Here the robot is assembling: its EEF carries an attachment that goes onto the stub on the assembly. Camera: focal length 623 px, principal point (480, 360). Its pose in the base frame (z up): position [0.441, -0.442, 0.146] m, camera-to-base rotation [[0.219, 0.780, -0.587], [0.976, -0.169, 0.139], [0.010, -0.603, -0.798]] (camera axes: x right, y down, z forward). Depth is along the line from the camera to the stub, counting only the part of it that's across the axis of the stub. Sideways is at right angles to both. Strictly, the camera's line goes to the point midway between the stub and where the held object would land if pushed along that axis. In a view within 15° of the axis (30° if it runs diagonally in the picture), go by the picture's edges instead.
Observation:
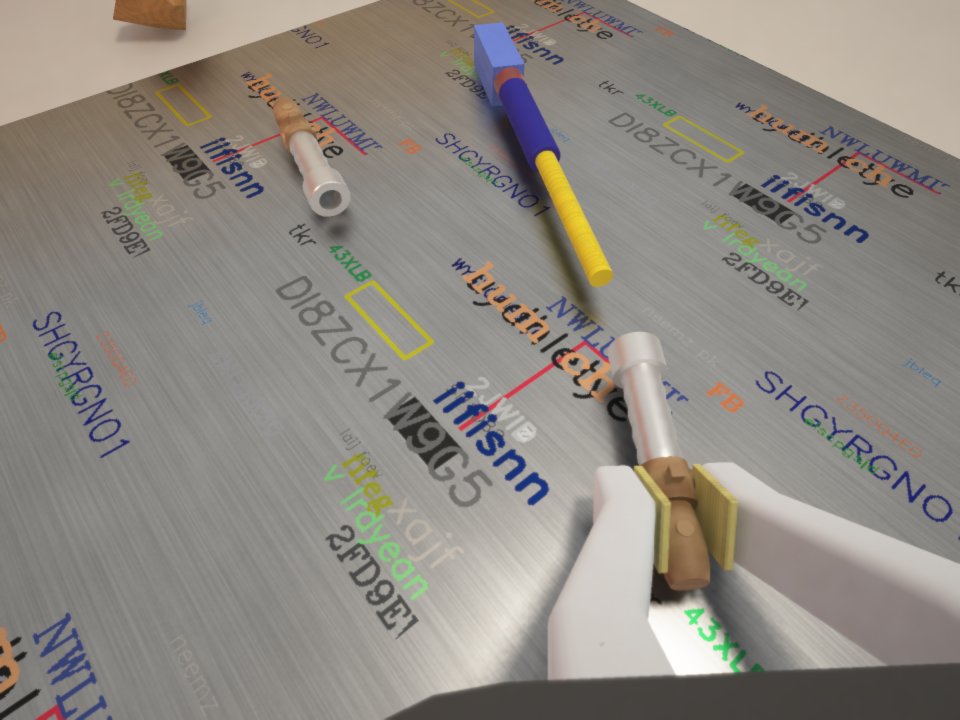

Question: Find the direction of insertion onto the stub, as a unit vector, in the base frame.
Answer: [-1.00, 0.00, 0.00]
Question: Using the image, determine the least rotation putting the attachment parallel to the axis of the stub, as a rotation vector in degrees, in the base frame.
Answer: [0, 0, 10]
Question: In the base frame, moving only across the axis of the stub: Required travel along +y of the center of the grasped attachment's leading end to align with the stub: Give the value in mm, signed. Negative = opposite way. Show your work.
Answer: Move right ≈ 0.2 mm, along [0.00, 0.90, 0.44]
Move farther from the camera ≈ 1.5 mm, along [0.00, 0.44, -0.90]
y: 0.2 × 0.9 + 1.5 × 0.44 = 0.8 mm
Answer: 0.8
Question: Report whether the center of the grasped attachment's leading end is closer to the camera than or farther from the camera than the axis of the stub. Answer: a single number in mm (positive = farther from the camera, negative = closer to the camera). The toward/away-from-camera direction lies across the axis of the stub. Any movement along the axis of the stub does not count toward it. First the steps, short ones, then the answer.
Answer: Leading end at (633, 347), stub at (601, 278)
Gap along the axis ≈ 28.1 mm
Pushed straight on, it lands at (599, 275)
Its miss has a component of 3.1 px closer to the camera
Scale that way ≈ 2.09 px/mm
Offset = 3.1 / 2.09 = 1.5 mm
Answer: -1.5
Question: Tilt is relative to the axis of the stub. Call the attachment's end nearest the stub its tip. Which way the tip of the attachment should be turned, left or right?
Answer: It should be turned to the left.
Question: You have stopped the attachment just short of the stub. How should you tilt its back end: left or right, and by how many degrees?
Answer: Right, 9°
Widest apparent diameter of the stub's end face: 25 px
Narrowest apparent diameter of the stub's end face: 15 px
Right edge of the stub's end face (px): (612, 272)
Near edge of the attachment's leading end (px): (627, 332)
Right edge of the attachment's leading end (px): (659, 339)
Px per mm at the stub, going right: 3.4
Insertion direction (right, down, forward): [-0.22, -0.78, 0.59]
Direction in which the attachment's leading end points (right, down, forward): [-0.04, -0.80, 0.60]
